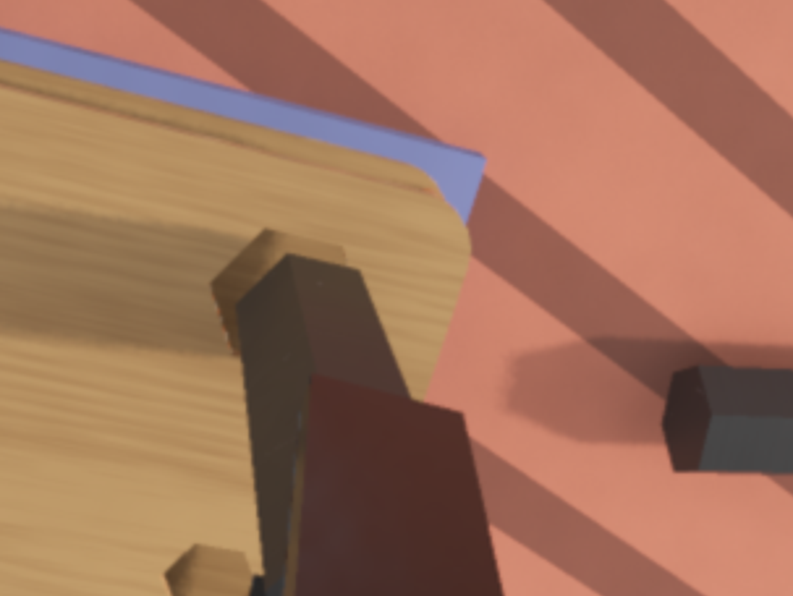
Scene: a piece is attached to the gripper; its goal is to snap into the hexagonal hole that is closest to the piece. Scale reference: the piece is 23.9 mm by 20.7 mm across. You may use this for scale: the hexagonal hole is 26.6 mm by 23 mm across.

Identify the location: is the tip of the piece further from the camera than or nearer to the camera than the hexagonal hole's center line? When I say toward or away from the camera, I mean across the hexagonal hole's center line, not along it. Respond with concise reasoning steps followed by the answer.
Tip at [307, 320], hexagonal hole at [286, 301]
Gap along the axis ≈ 7.2 mm
Pushed straight in, it lands at [303, 305]
Its miss has a component of 7.1 px further from the camera
Scale that way ≈ 5.61 px/mm
Offset = 7.1 / 5.61 = 1.3 mm
So: further
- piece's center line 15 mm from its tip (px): [316, 355]
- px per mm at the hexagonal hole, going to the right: 6.0
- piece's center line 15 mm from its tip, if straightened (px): [316, 355]
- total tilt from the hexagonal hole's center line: 0°
